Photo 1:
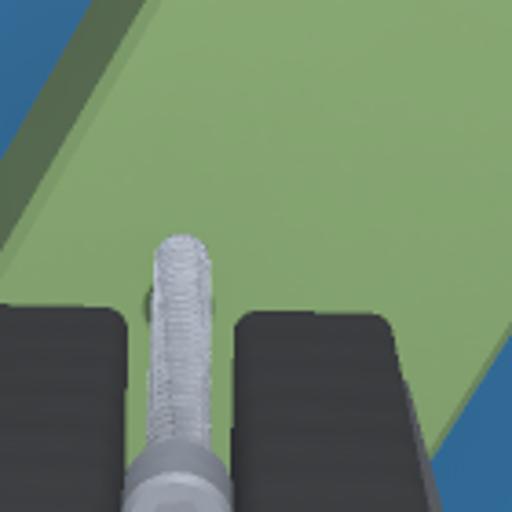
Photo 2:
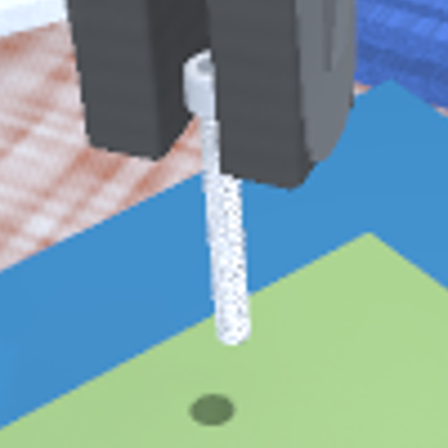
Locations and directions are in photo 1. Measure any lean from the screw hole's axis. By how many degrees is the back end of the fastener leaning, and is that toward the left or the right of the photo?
2.8°, toward the left.

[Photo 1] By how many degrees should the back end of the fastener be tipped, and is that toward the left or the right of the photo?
2.8°, toward the right.

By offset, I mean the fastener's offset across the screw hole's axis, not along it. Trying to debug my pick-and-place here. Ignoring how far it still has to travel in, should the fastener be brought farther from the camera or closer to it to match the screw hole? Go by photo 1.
Farther
